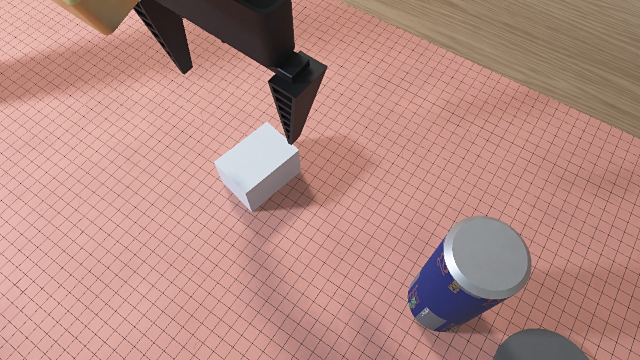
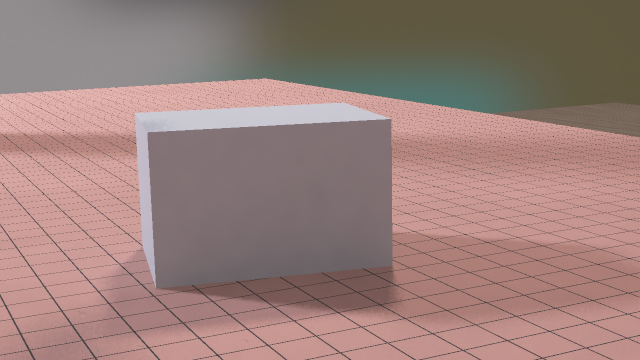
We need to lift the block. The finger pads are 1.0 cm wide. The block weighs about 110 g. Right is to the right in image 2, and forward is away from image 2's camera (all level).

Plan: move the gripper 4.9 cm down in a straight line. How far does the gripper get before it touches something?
All the way
